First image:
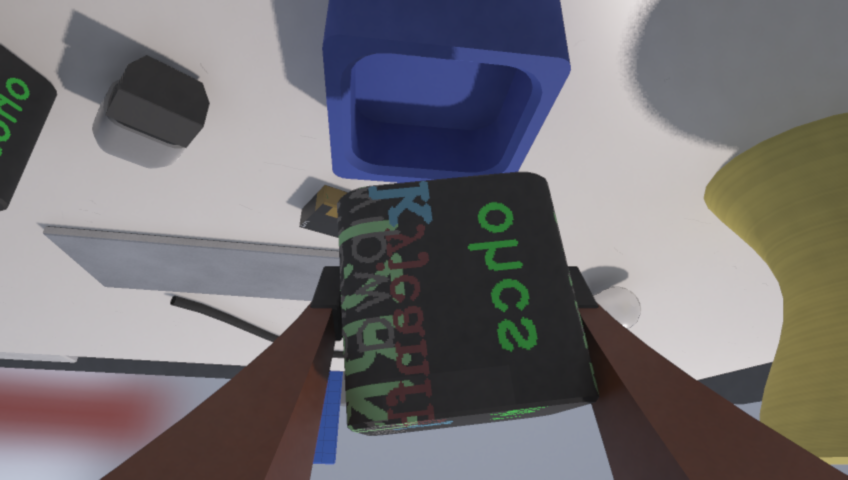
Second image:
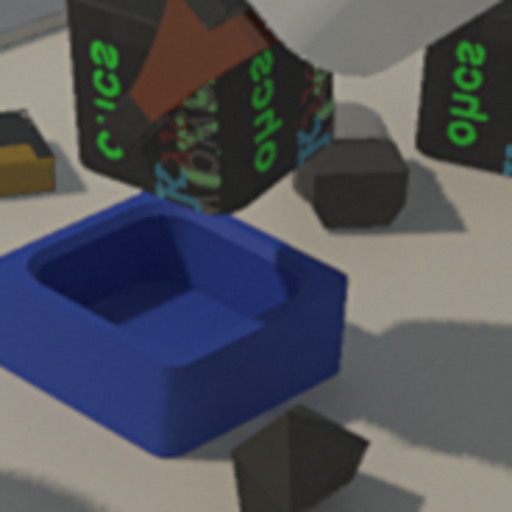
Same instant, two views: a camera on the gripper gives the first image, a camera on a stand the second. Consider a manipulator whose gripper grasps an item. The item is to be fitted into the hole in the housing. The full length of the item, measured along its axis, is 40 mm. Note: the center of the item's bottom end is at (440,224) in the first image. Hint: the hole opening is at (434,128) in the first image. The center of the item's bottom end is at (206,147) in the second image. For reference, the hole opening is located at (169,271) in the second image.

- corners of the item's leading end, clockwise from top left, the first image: (335,188), (550,168), (514,249), (360,265)
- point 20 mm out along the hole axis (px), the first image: (434,196)
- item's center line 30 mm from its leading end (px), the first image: (459,367)
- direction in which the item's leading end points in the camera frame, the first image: [-0.11, -0.91, 0.39]
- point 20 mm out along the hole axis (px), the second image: (174,184)
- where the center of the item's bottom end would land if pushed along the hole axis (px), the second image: (197,287)
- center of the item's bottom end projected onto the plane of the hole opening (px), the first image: (440,107)

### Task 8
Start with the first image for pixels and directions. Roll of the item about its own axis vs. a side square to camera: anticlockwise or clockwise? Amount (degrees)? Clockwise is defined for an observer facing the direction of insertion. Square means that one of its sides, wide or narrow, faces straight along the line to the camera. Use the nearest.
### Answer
clockwise, 5.1°

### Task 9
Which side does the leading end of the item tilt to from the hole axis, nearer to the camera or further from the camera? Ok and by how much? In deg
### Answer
nearer, 2.8°

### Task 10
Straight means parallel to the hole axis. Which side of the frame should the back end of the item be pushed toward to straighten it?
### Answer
Left

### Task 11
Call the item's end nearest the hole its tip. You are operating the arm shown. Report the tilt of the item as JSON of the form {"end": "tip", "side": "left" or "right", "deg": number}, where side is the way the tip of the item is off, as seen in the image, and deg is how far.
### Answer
{"end": "tip", "side": "left", "deg": 6.9}

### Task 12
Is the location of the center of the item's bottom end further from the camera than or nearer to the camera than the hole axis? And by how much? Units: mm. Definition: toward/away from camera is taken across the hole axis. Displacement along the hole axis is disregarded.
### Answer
nearer, 7.9 mm

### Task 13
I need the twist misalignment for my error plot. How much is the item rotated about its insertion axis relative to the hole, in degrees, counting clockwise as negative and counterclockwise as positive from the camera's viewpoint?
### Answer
7.0°

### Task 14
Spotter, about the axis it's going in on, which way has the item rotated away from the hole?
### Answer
Counterclockwise
